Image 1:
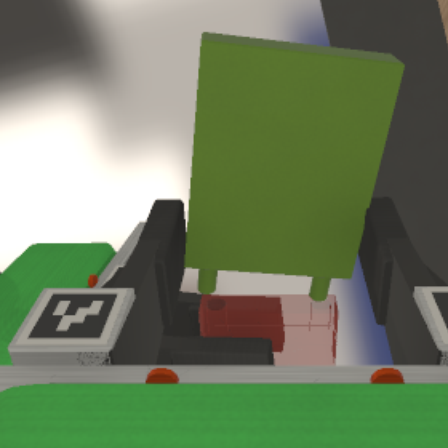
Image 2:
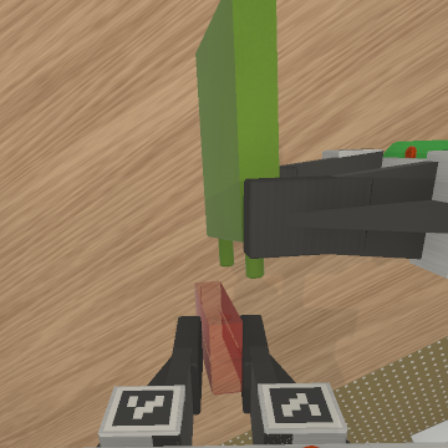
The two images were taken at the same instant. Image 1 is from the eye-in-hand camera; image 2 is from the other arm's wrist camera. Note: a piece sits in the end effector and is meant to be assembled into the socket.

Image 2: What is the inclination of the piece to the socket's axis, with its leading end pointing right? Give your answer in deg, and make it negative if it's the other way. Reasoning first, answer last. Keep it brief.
Leading end at (239, 271)
50 mm back along its center line: (231, 98)
If it were straight, that would be at (236, 92)
The difference has a component of 4.4 px left
At about 3.57 px/mm, that's 4.4 / 3.57 = 1.2 mm
Its back end leans asin(1.2 / 50) = 1° that way, so its leading end points right
Answer: 1
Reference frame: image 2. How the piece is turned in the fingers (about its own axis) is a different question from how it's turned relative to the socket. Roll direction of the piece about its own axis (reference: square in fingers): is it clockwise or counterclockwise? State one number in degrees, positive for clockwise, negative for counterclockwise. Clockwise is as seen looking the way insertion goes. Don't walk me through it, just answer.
-5
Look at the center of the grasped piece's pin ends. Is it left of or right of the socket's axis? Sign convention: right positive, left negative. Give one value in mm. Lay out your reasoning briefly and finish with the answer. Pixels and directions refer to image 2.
Leading end at (239, 271), socket at (215, 299)
Gap along the axis ≈ 9.6 mm
Pushed straight in, it lands at (239, 299)
Its miss has a component of 24.6 px right
Scale that way ≈ 3.03 px/mm
Offset = 24.6 / 3.03 = 8.1 mm
Answer: 8.1
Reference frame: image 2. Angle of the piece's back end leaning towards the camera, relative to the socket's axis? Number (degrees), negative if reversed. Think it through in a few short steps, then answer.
If it were straight, the piece would be seen about 74° from end-on
It's seen about 83° from end-on
Its back end leans 83 - 74 = 9° away from the camera, so its leading end points towards the camera
Answer: -9
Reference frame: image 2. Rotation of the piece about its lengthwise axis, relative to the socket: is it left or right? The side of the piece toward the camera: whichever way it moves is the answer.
right
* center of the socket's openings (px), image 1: (268, 303)
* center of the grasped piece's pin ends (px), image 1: (262, 293)
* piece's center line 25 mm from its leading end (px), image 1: (274, 217)
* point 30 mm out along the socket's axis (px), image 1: (267, 218)
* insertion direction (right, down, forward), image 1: [0.02, 0.88, 0.47]
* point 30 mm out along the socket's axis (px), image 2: (211, 206)
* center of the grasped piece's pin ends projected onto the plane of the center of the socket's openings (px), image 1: (263, 320)
